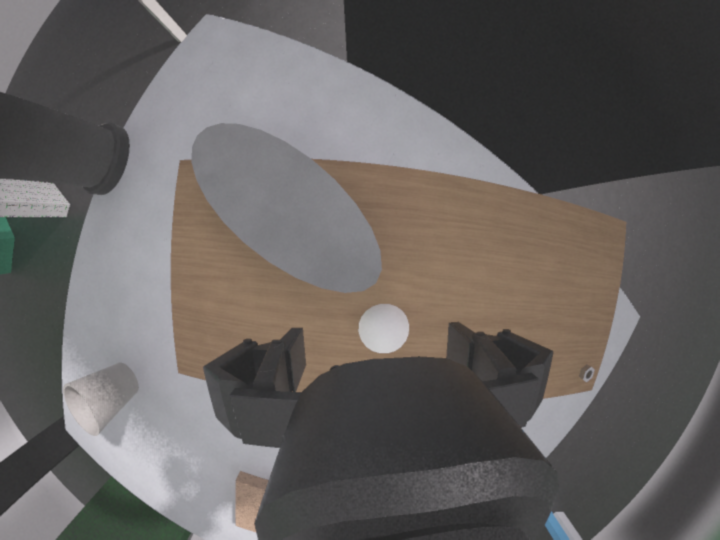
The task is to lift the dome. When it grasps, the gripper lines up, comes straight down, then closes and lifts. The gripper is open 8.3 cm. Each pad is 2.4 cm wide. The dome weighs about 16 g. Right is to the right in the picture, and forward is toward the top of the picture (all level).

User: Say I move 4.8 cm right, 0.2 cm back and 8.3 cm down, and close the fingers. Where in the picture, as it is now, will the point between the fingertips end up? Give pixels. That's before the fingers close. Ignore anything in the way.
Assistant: [425, 310]

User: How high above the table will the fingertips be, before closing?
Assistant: 1.4 cm

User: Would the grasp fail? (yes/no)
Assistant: yes

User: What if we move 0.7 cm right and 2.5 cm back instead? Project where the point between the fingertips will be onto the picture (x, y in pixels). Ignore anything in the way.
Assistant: [387, 383]

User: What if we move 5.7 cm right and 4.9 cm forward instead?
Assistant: [476, 260]

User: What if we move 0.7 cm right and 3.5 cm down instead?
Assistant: [384, 326]

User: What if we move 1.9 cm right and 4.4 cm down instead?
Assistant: [399, 322]
